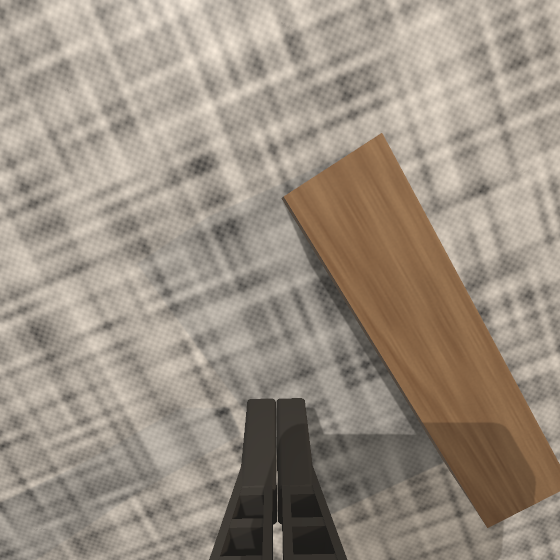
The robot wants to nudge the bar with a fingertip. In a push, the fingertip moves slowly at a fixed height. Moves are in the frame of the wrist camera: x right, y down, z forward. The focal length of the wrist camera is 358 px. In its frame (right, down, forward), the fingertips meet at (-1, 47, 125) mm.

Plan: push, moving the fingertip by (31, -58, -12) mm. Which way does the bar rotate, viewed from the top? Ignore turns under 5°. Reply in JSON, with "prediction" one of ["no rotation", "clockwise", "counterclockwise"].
{"prediction": "clockwise"}

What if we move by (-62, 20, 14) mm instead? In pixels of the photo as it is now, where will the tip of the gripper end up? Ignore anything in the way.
(116, 452)

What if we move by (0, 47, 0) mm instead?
(276, 549)
